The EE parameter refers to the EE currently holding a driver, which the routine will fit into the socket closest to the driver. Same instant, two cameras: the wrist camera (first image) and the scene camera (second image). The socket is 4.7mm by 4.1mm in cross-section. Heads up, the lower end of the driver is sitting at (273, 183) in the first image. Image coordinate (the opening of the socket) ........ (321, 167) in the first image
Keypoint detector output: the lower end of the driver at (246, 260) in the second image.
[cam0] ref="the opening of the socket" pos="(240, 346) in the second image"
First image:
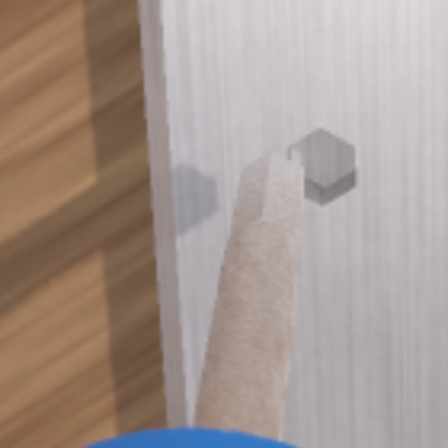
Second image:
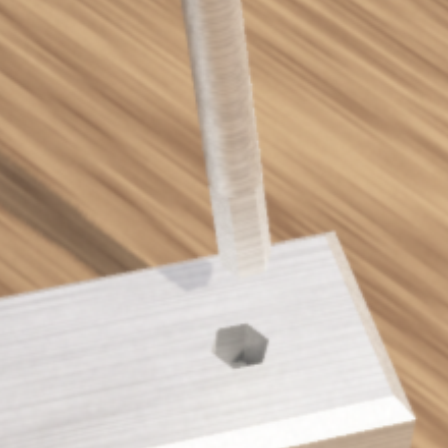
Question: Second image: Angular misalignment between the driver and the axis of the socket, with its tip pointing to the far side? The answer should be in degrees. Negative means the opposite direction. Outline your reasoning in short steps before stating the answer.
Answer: Tip at (246, 260)
20 mm back along its center line: (222, 84)
If it were straight, that would be at (266, 77)
The difference has a component of 9.8 px to the near side
At about 10.38 px/mm, that's 9.8 / 10.38 = 0.9 mm
Its tail end leans asin(0.9 / 20) = 3° that way, so its tip points to the far side
So: 3
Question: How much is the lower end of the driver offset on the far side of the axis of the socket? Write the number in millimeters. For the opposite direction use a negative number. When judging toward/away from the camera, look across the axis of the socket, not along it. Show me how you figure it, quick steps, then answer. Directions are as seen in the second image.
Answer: The second image: tip at (246, 260), socket at (240, 346)
The first image: tip at (273, 183), socket at (321, 167)
Let g be the gap along the axis, d the offset away from the second image's camera, and s the offset to the right in the second image
s ≈ -0.2 mm
In the second image it looks 6.5 mm out along the axis: 0.62 g + 0.78 d = 6.5
In the first image it looks -2.6 mm across the axis (right is positive): -0.97 d + 0.23 s = -2.6
Solving: g = 7.2 mm, d = 2.6 mm
So: 2.6
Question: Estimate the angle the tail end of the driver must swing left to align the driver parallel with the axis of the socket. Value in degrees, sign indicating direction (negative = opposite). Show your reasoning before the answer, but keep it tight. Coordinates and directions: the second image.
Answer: Tip at (246, 260)
20 mm back along its center line: (222, 84)
If it were straight, that would be at (266, 77)
The difference has a component of 43.0 px left
At about 14.27 px/mm, that's 43.0 / 14.27 = 3.0 mm
Its tail end leans asin(3.0 / 20) = 9° that way, so its tip points right
So: -9
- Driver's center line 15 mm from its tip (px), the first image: (256, 298)
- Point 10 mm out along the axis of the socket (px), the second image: (249, 262)
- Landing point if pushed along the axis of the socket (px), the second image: (239, 319)
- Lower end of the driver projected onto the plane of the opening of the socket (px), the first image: (279, 155)
